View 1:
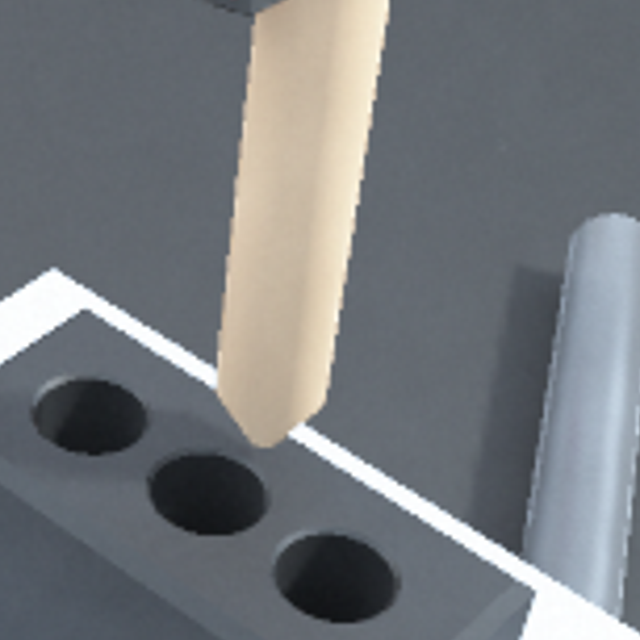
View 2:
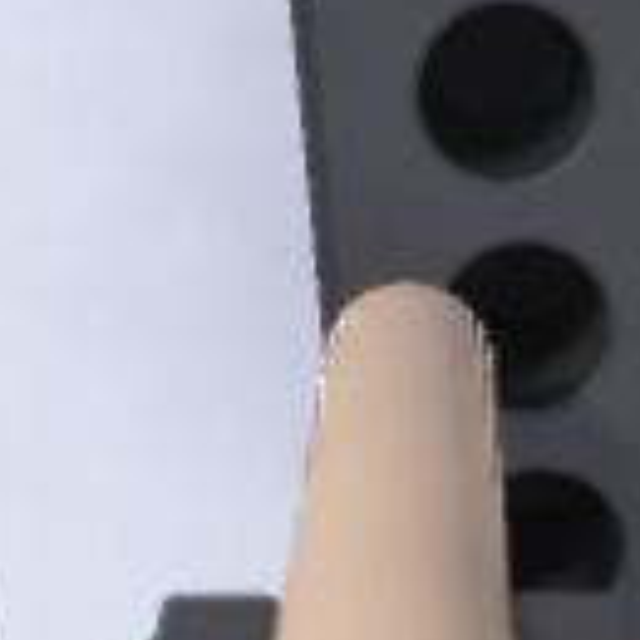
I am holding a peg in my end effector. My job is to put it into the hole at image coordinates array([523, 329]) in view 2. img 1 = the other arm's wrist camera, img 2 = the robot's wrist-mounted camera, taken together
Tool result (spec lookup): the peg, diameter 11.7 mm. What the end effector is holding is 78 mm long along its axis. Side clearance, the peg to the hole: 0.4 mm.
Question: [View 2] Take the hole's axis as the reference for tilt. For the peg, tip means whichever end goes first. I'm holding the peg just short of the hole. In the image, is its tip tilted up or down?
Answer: Up
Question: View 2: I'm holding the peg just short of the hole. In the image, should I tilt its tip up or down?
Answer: Down
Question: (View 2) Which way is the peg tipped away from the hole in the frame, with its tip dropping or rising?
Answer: rising
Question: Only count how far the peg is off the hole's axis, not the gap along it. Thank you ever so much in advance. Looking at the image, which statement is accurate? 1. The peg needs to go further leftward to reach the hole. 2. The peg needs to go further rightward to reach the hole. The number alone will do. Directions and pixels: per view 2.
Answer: 2
